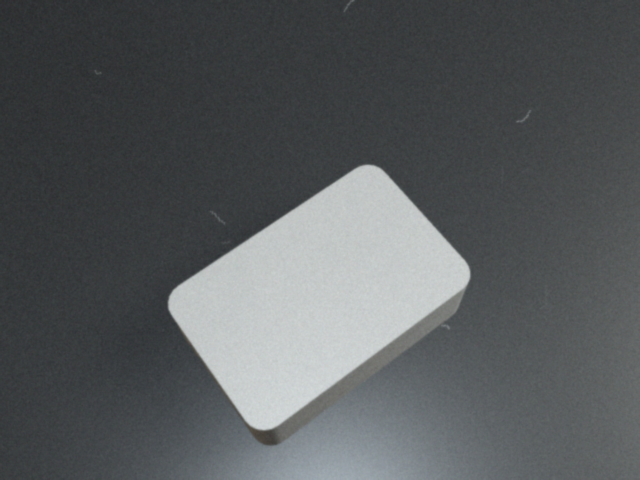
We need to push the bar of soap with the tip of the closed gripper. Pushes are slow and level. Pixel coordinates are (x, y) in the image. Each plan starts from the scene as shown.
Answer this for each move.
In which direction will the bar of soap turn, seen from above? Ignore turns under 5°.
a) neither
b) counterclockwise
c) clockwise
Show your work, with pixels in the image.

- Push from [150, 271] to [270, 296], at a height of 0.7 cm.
Center of mass: [320, 301]
The line of the push goes through the center of mass.
The fingertip meets that side 41° from head-on, so it slides along it, and the force ends up right of the center of mass.
That turns it counterclockwise.
Answer: b

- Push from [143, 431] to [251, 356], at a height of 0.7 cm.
Center of mass: [320, 301]
The line of the push goes through the center of mass.
That leaves almost no lever to turn it.
Answer: a
